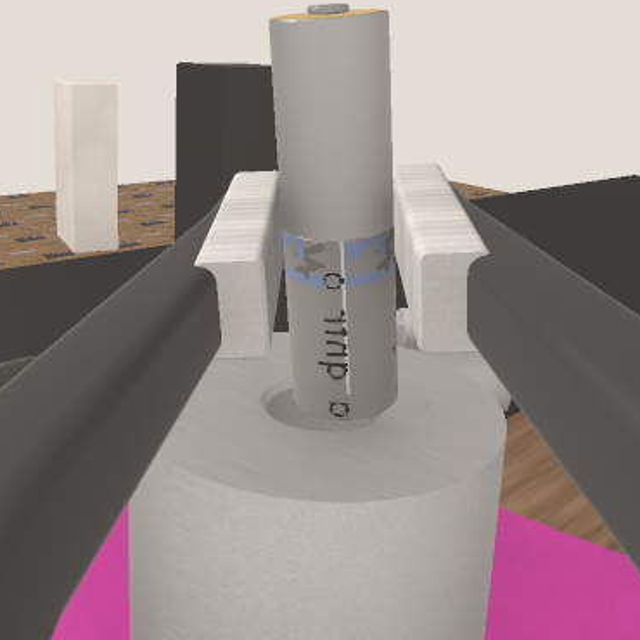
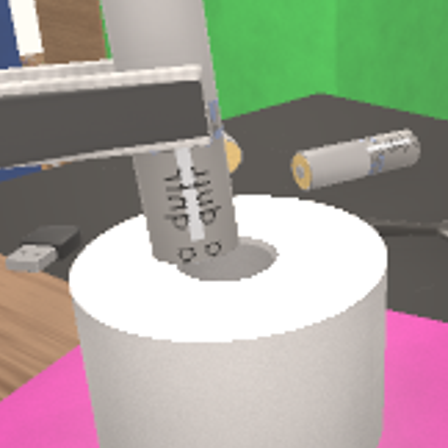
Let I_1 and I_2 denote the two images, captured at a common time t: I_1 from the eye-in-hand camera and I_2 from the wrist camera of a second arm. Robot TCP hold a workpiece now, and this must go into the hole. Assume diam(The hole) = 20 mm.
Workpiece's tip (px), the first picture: [345, 394]
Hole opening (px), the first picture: [321, 402]
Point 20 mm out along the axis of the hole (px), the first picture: [326, 299]
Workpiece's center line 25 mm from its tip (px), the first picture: [339, 260]
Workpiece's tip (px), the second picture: [196, 248]
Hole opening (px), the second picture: [227, 257]
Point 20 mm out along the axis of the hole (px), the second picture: [221, 173]
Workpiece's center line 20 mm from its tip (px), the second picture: [180, 157]
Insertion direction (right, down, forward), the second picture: [-0.03, 0.91, 0.41]
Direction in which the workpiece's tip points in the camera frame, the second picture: [0.07, 0.94, 0.33]
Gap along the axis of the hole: 5 mm
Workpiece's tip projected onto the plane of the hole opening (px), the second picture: [198, 268]
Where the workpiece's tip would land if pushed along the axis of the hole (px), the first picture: [343, 419]

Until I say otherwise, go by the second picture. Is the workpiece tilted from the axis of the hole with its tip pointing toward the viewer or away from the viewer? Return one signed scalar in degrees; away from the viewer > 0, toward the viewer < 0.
-6

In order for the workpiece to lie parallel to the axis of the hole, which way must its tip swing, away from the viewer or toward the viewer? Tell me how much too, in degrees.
6° away

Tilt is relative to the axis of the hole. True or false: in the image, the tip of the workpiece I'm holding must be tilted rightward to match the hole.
False

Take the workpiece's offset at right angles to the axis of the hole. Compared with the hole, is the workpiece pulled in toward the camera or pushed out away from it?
Pulled in

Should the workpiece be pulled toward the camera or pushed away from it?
pushed
